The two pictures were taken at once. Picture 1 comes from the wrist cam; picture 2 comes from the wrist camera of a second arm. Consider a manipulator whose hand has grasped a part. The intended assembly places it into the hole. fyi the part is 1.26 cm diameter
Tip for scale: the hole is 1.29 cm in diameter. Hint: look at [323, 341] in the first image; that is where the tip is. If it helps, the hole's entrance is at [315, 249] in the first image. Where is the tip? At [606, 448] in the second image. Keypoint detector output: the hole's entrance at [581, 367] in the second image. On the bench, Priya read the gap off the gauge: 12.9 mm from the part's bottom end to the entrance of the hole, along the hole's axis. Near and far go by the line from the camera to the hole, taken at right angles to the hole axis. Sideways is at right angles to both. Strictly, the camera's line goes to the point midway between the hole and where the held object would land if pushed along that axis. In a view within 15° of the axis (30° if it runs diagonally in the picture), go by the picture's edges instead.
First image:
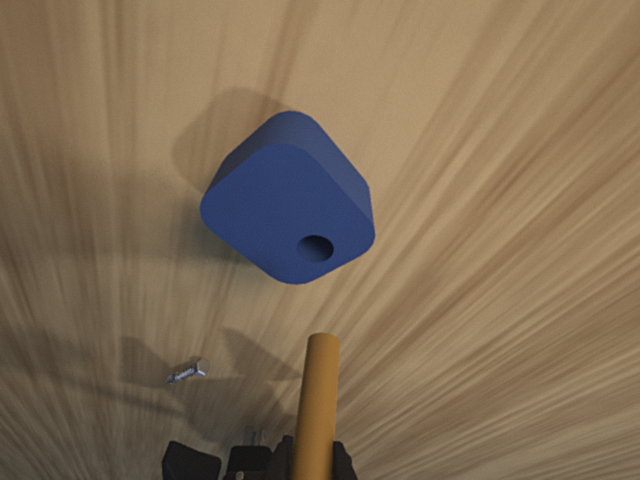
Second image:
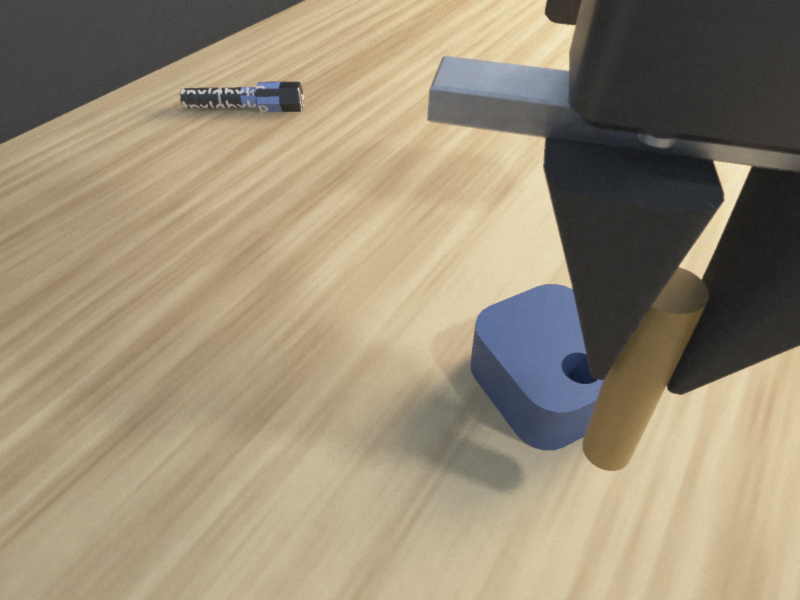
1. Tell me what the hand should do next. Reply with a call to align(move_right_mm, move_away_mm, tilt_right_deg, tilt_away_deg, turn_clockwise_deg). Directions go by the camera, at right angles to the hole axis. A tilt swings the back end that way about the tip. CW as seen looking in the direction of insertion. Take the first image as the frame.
align(-5.0, -36.2, 3, -2, 0)
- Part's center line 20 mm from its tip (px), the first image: [318, 394]
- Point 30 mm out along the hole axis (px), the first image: [309, 324]
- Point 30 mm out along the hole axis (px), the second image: [604, 305]
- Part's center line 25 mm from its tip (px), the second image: [627, 397]
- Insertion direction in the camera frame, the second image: [0.01, 0.69, 0.72]
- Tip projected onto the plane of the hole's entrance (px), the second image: [595, 471]
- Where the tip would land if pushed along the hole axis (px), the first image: [324, 313]

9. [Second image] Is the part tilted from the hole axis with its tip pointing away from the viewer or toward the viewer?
Away

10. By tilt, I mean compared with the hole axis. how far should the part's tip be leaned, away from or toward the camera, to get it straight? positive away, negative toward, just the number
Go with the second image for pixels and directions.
-3°
